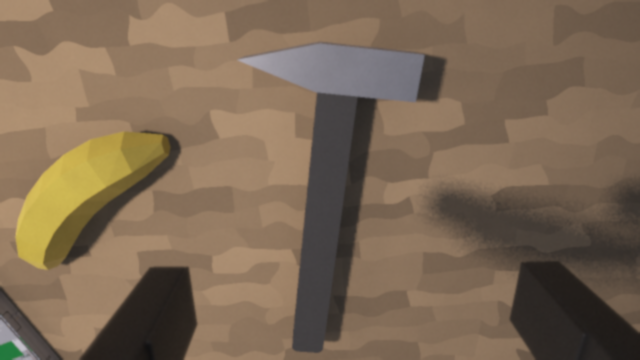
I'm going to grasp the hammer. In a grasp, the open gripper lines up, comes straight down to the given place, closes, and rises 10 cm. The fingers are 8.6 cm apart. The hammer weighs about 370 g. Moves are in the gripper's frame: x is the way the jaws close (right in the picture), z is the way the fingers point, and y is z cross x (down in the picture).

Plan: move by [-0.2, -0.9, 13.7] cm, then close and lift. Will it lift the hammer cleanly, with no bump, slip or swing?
Yes.
